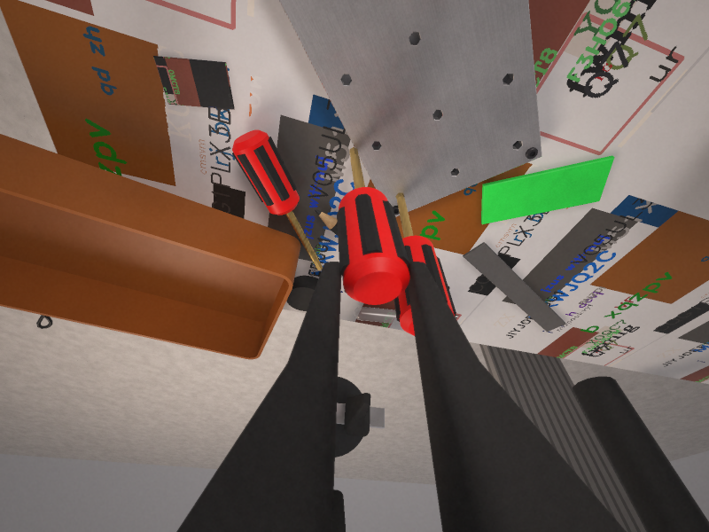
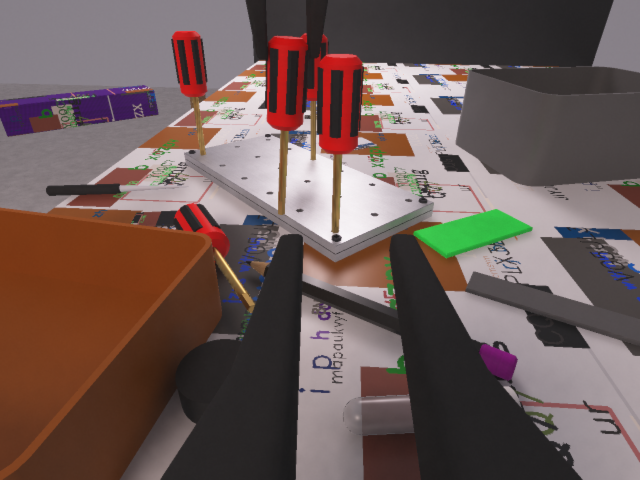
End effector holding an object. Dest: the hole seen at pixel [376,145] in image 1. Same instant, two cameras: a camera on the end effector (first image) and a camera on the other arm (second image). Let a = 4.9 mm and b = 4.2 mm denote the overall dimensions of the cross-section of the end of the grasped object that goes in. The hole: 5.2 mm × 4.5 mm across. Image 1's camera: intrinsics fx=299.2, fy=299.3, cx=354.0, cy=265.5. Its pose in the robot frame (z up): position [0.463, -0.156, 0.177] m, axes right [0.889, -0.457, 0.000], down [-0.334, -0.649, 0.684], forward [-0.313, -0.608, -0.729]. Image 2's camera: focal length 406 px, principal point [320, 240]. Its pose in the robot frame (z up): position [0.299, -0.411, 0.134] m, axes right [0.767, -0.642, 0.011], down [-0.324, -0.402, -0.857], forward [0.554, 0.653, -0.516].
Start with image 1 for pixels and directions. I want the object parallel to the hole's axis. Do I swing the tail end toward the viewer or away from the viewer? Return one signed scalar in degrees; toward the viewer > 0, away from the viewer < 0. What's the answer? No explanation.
+1
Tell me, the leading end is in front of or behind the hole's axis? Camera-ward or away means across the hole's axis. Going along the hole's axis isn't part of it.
behind
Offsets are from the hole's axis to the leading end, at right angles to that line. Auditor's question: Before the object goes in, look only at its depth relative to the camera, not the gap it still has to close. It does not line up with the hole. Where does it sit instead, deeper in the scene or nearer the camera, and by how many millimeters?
Deeper in the scene, 1.7 mm
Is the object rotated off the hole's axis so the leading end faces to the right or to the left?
left
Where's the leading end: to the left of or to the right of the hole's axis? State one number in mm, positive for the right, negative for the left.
-13.0
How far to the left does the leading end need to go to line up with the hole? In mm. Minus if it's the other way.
-13.0
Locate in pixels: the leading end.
[353, 151]
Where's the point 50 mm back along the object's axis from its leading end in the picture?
[361, 198]
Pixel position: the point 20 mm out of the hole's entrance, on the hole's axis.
[378, 161]
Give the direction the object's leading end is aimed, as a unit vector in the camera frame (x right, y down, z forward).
[-0.07, -0.69, 0.72]
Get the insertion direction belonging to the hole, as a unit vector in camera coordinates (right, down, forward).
[0.00, -0.68, 0.73]
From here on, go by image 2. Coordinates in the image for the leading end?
[281, 213]
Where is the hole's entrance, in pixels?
[299, 210]
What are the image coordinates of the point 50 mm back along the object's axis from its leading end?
[284, 138]
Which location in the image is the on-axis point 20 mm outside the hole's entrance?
[299, 182]
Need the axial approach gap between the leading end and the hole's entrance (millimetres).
0.3 mm
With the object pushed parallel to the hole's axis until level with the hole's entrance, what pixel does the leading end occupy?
[281, 214]
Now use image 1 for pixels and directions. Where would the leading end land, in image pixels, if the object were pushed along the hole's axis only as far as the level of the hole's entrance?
[353, 150]
